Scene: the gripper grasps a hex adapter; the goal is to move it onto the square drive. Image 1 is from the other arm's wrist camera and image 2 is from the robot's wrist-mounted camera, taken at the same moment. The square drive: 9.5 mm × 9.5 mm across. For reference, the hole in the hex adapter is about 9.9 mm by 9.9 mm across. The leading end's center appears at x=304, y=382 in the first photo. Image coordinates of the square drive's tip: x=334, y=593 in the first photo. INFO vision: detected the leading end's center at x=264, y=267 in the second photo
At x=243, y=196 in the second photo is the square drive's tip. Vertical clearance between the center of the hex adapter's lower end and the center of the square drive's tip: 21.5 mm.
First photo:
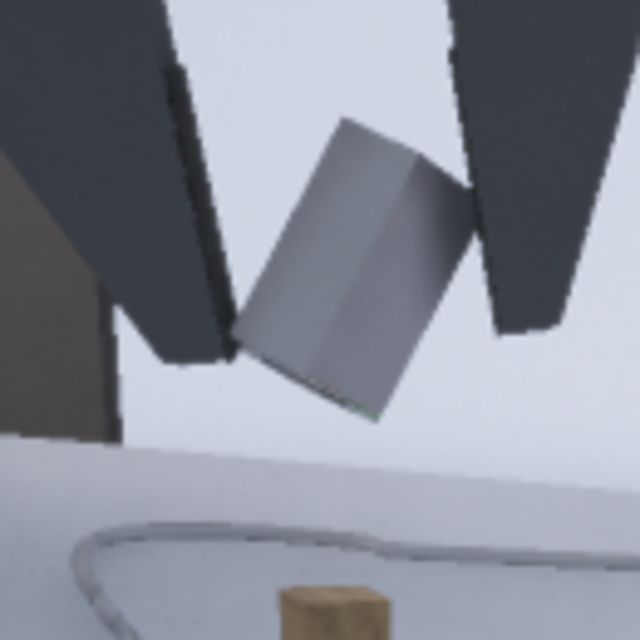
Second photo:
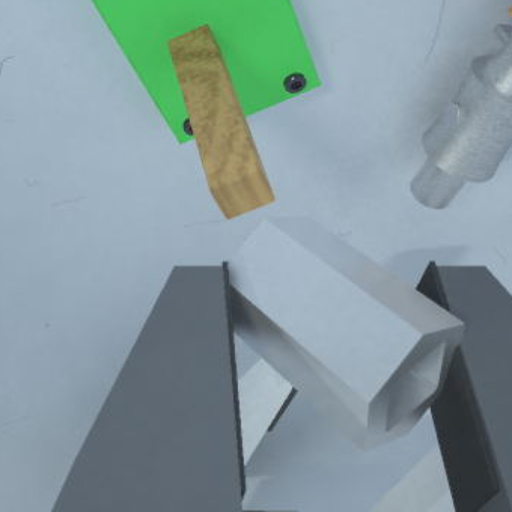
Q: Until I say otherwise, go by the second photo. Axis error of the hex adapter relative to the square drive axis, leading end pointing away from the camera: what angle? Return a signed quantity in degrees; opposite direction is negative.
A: 4
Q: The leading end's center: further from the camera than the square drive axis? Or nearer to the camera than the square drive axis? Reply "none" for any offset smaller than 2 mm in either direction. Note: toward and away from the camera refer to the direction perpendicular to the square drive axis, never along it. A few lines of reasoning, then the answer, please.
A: The second photo: leading end at x=264, y=267, square drive at x=243, y=196
The first photo: leading end at x=304, y=382, square drive at x=334, y=593
Let g be the gap along the axis, d the offset away from the second photo's camera, and s the offset to the right in the second photo
s ≈ -0.3 mm
In the second photo it looks 10.7 mm out along the axis: 0.79 g + 0.61 d = 10.7
In the first photo it looks 23.0 mm out along the axis: 0.98 g - 0.18 d + 0.04 s = 23.0
Solving: g = 21.6 mm, d = -10.4 mm
Answer: nearer
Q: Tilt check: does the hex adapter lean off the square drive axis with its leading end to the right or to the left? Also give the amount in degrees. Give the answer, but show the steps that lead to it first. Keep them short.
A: Leading end at x=264, y=267
20 mm back along its center line: x=371, y=352
If it were straight, that would be at x=305, y=395
The difference has a component of 76.3 px to the right
At about 7.91 px/mm, that's 76.3 / 7.91 = 9.6 mm
Its rear end leans asin(9.6 / 20) = 29° that way, so its leading end points to the left
Answer: 29° left
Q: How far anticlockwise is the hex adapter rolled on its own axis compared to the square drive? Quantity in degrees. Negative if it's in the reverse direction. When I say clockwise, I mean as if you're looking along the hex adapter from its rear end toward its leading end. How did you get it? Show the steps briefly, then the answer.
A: Across its leading end, its midline runs from x=219, y=297 to x=306, y=239
Matched to the square drive, that would run from x=223, y=309 to x=304, y=226
So it's rolled about 21° clockwise
Answer: -21
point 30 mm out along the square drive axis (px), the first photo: x=326, y=310
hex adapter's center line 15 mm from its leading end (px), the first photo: x=366, y=262
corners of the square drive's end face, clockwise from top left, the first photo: x=276, y=587, x=361, y=584, x=393, y=599, x=306, y=603
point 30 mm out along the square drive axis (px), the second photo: x=293, y=349
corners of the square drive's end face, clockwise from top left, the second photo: x=209, y=191, x=260, y=170, x=276, y=200, x=227, y=220
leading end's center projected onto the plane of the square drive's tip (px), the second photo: x=229, y=160
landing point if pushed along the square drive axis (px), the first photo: x=311, y=577
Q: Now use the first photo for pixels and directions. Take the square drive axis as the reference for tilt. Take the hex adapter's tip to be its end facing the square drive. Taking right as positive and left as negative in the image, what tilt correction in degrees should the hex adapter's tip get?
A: 27°
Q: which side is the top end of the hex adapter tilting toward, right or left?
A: right
